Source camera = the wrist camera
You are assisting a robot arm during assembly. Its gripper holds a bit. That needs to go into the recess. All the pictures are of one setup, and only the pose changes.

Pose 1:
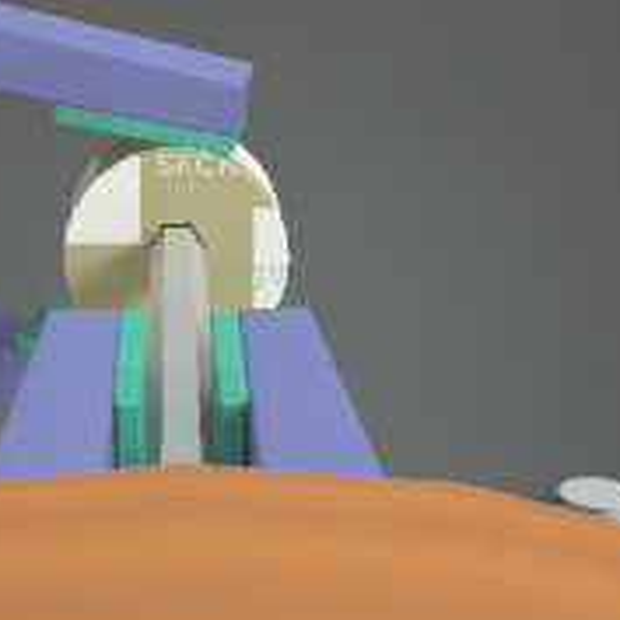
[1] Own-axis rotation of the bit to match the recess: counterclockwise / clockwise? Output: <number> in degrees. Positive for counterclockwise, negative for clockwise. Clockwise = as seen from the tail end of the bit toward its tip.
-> 0

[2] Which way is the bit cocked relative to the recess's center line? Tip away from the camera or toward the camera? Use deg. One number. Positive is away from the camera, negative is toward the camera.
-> 0

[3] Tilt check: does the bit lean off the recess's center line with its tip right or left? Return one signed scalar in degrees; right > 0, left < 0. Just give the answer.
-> 0

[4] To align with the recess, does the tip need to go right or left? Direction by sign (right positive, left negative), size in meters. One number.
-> 0.0000

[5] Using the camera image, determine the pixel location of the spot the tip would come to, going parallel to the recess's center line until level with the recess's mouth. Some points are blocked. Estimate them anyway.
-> (177, 247)

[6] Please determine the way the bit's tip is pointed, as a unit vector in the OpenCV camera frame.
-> [0.03, -0.12, 0.99]

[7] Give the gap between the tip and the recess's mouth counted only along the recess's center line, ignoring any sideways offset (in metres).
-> 0.0006 m

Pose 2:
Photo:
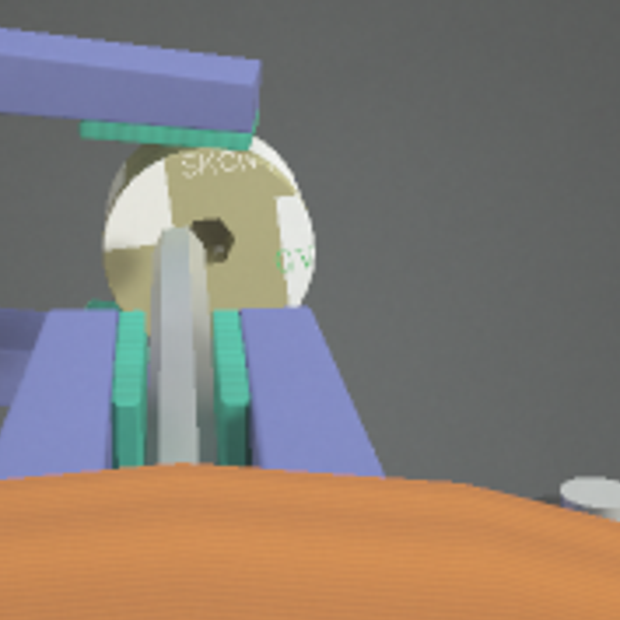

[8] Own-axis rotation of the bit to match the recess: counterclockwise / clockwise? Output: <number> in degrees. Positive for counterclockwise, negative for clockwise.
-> -1

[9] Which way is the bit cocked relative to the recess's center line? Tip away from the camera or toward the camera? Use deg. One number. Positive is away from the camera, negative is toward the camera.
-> 1

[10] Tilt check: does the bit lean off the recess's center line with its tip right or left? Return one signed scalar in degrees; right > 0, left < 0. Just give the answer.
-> 1

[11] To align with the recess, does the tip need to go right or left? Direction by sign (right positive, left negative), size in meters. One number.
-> 0.0040

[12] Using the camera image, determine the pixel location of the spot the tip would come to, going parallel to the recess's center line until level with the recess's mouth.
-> (176, 218)

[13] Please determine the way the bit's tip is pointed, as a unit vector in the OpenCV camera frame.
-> [0.03, -0.12, 0.99]

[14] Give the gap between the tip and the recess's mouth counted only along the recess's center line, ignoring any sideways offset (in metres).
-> 0.0135 m

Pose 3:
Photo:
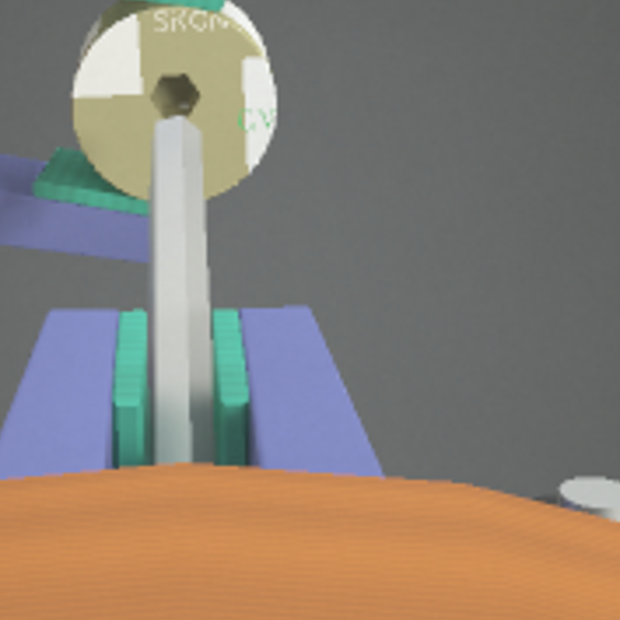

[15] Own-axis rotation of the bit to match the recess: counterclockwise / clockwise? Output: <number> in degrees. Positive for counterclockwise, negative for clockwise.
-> -13

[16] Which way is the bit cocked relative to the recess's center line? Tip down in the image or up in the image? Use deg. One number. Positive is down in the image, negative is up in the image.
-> -12

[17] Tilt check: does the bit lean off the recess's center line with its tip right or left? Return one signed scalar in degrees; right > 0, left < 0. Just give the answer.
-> 0

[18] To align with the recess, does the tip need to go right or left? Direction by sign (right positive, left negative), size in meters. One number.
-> 0.0001

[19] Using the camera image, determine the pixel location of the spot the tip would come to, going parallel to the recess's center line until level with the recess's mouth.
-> (174, 84)

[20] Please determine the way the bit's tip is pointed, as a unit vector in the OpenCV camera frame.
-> [0.03, -0.40, 0.92]

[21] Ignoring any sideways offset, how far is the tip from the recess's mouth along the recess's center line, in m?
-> Hard to tell when looking along the axis: about 0.0200 to 0.0440 m. A look from the side would settle it.

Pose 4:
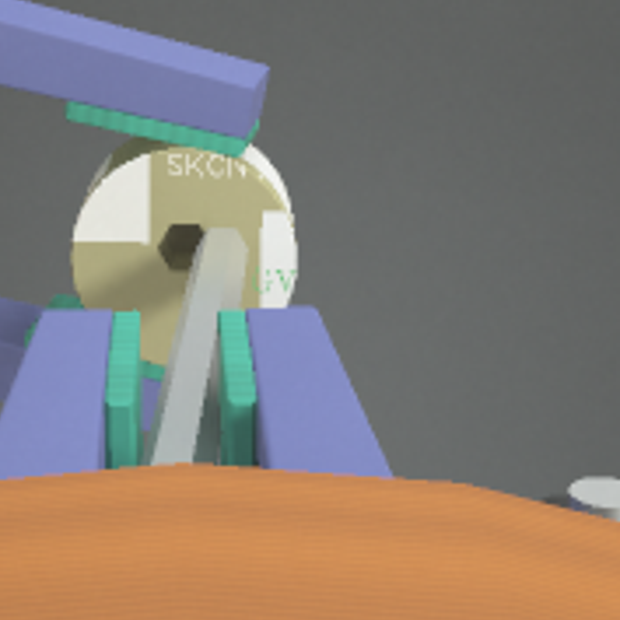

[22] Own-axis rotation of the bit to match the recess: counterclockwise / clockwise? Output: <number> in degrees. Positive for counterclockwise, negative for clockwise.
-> -1

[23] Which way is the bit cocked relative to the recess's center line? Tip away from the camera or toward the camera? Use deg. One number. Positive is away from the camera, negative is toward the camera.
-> 0

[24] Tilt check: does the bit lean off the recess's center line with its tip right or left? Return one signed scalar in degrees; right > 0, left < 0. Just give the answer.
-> 3

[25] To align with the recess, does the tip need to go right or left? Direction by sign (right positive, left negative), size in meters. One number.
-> -0.0045

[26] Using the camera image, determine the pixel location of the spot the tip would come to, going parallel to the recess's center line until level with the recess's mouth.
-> (222, 247)

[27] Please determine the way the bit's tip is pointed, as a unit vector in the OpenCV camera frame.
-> [0.12, -0.12, 0.98]

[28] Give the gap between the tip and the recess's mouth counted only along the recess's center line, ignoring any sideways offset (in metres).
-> 0.0003 m

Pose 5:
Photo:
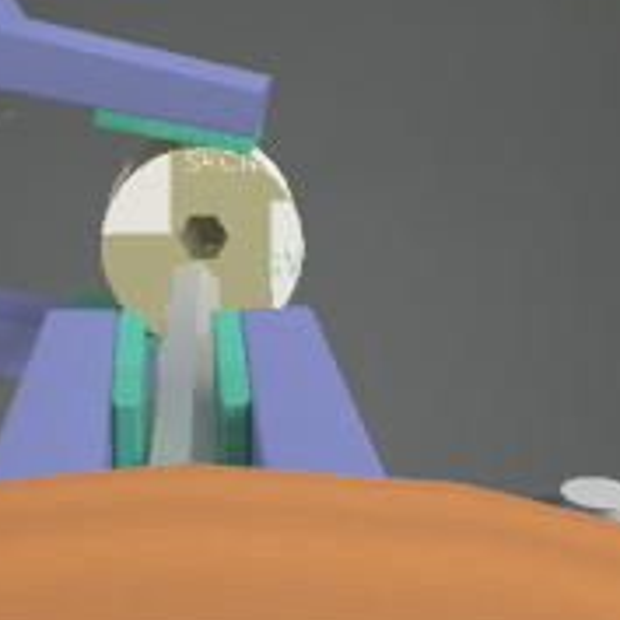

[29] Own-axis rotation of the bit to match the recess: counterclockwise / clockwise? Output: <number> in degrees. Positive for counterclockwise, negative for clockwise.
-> -12

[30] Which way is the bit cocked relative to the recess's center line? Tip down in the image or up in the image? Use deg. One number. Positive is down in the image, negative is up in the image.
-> 3

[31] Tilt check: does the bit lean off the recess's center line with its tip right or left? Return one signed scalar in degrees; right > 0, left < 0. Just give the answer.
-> 1

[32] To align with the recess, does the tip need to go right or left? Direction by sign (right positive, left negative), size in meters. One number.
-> 0.0016

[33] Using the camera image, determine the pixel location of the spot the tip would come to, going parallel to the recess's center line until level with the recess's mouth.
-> (191, 240)

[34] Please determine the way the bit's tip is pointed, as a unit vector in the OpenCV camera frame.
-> [0.06, -0.03, 1.00]

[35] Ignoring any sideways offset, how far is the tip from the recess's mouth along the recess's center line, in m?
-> Hard to tell when looking along the axis: about 0.0200 to 0.0440 m. A look from the side would settle it.

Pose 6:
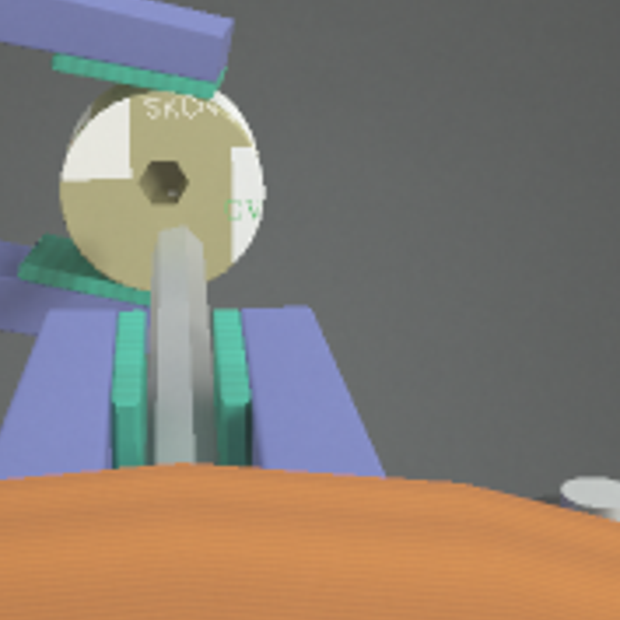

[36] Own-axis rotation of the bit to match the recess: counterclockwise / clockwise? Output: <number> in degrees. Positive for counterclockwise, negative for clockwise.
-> -11

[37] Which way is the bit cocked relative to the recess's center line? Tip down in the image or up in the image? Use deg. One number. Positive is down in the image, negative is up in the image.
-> 0

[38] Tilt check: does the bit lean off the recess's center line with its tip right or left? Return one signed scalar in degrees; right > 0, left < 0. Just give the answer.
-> 0

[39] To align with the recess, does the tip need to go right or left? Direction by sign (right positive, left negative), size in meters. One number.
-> -0.0018

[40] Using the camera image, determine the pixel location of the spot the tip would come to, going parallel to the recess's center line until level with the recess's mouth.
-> (176, 203)

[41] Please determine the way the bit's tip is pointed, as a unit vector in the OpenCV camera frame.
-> [0.03, -0.12, 0.99]

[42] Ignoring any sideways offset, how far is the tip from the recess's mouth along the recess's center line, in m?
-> Hard to tell when looking along the axis: about 0.0180 to 0.0420 m. A look from the side would settle it.

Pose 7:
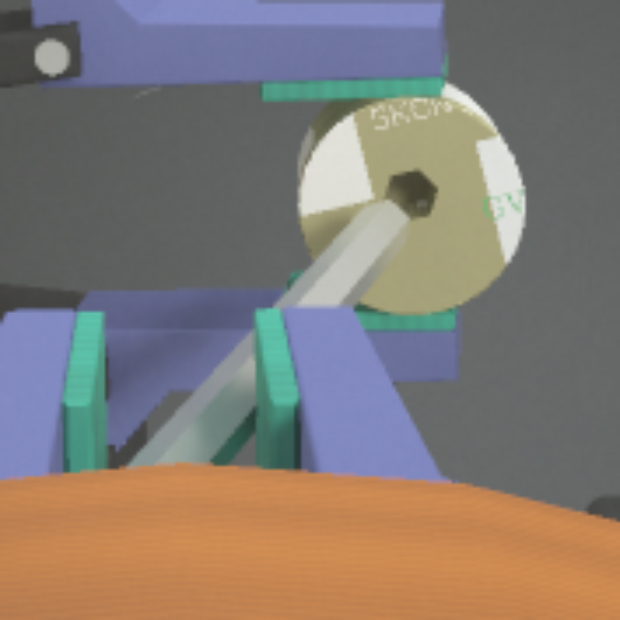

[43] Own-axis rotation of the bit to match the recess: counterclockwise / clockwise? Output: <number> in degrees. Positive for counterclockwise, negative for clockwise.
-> -7

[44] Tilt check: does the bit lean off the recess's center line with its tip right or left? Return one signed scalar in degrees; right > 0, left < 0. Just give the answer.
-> 19

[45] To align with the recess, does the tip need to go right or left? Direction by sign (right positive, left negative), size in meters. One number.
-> 0.0036

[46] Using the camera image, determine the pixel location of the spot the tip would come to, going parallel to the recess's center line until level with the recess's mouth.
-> (382, 204)

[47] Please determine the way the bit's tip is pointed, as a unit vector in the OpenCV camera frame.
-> [0.42, -0.20, 0.89]

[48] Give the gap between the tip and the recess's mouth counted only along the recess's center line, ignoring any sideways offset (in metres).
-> 0.0085 m

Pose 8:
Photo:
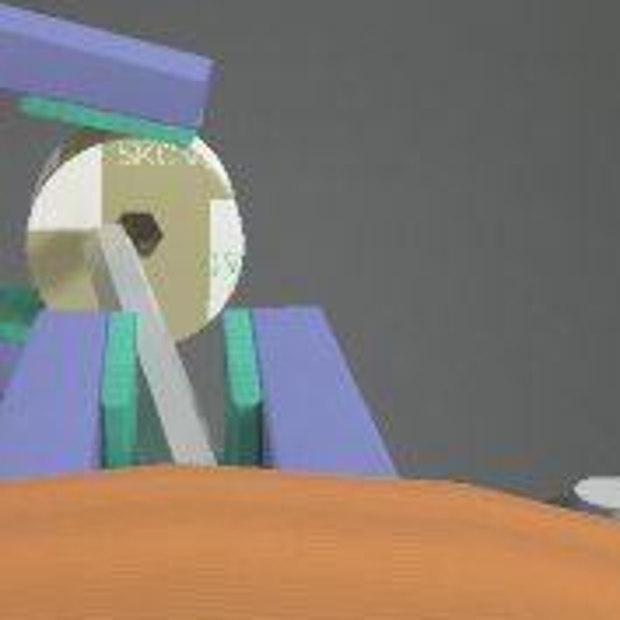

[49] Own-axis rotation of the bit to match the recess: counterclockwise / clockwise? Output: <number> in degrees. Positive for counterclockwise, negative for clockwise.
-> -1

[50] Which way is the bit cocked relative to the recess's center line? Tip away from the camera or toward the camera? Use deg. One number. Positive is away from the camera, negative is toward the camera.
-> 0

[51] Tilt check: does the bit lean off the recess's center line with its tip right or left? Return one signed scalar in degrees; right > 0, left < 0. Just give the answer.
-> -6

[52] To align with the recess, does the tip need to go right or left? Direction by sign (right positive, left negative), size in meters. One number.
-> 0.0036

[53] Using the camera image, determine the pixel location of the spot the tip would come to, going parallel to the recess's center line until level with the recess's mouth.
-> (107, 228)

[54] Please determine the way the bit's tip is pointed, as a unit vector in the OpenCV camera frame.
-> [-0.10, -0.13, 0.99]

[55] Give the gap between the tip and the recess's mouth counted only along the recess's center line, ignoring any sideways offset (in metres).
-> 0.0078 m
